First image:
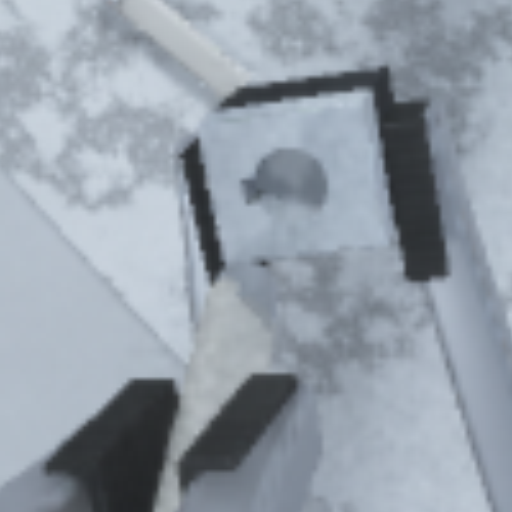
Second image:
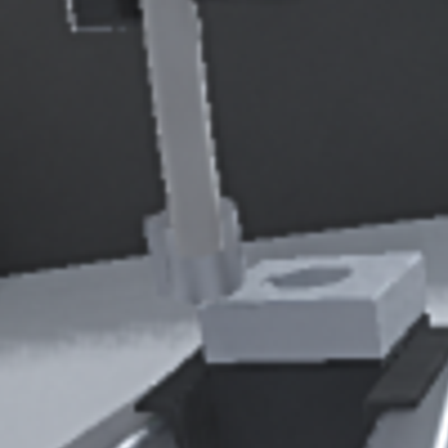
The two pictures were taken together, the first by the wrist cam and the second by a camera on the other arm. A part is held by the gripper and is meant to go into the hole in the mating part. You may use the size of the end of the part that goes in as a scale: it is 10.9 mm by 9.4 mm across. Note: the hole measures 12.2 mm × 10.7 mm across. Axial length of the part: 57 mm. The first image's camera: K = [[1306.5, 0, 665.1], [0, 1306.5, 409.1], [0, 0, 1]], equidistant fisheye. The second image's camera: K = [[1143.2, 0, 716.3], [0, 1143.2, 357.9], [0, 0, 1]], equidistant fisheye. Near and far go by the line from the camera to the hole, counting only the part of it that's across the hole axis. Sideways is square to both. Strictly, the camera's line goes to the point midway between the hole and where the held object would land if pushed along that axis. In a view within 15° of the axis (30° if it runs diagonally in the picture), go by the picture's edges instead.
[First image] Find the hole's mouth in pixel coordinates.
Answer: [290, 185]
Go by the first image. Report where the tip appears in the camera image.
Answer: [246, 288]
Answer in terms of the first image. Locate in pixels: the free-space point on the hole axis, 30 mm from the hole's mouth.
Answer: [233, 260]
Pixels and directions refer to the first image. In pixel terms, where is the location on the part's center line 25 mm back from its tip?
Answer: [224, 394]
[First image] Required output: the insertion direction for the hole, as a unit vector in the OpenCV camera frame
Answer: [-0.04, -0.45, 0.89]
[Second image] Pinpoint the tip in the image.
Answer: [208, 285]
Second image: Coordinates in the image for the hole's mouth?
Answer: [312, 277]
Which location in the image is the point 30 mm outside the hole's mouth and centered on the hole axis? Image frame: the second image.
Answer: [285, 41]
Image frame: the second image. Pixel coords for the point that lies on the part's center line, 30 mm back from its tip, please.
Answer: [173, 40]
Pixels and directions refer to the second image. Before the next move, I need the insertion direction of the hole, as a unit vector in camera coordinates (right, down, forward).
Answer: [0.04, 0.94, 0.34]
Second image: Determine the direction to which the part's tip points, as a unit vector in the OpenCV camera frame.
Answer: [-0.05, 0.85, 0.52]
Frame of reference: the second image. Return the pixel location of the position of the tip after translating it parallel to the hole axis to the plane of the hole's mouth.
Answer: [212, 310]
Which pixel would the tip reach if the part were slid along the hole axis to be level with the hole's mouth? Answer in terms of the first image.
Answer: [252, 280]
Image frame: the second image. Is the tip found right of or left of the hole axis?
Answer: Left
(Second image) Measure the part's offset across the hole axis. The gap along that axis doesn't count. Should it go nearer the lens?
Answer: No
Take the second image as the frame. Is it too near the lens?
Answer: Yes
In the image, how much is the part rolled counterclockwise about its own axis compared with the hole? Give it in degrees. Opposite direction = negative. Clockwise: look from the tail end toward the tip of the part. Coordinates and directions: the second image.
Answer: 25
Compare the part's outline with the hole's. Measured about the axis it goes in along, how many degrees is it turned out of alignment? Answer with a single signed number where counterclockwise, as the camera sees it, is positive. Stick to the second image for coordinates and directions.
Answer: +25 degrees
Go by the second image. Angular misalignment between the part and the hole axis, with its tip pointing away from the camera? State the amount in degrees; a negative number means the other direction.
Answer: 12
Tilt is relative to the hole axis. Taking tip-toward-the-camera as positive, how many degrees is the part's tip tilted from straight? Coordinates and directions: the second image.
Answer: -12 degrees
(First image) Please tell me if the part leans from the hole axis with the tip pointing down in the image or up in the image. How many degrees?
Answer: Up, 11°
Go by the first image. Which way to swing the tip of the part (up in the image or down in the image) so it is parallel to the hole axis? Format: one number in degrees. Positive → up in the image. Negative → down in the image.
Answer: -11
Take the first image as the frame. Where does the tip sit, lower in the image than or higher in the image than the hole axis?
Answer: Lower
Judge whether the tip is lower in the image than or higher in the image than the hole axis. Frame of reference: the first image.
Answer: Lower
